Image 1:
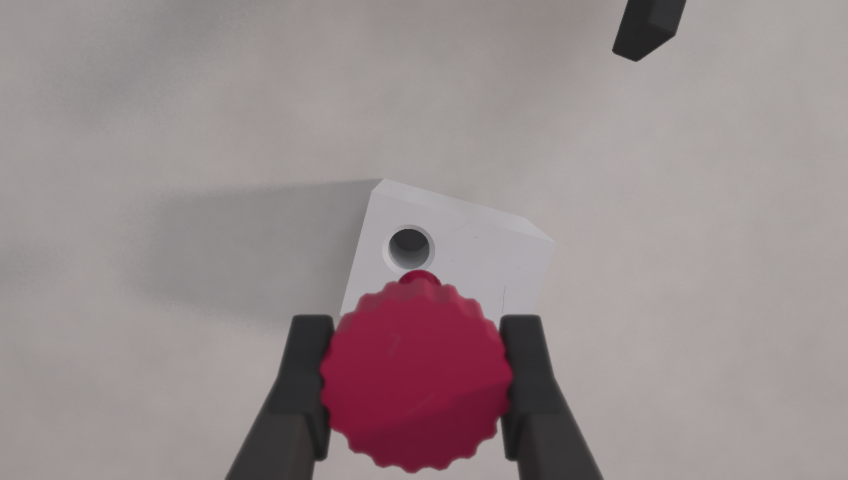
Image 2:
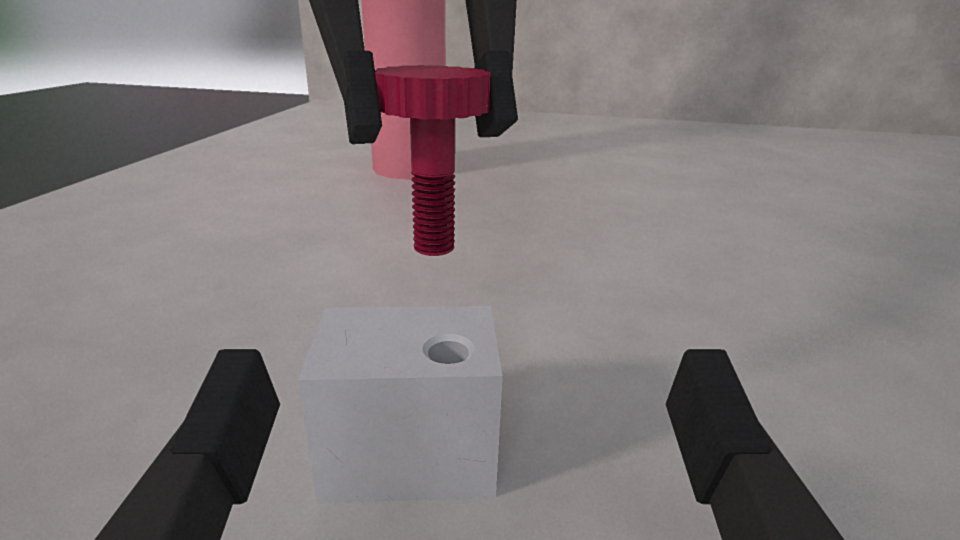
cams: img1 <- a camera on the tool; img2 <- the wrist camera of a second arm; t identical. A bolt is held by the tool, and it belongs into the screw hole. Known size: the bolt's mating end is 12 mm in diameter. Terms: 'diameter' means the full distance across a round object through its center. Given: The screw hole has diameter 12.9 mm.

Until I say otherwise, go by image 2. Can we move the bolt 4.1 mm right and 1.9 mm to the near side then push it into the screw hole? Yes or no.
Yes. It's already straight, so go ahead.
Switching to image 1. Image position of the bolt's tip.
(418, 292)
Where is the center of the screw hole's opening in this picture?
(408, 250)
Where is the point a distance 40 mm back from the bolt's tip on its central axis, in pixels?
(416, 365)
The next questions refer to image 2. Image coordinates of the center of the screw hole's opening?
(448, 348)
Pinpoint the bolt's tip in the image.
(434, 248)
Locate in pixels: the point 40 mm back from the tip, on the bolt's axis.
(432, 103)
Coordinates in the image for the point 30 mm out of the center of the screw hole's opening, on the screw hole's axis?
(448, 260)
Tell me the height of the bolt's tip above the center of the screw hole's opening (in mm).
33.2 mm
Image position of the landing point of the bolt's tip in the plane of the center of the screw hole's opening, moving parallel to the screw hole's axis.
(435, 345)
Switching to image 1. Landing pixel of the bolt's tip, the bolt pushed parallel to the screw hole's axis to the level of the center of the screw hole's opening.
(419, 259)
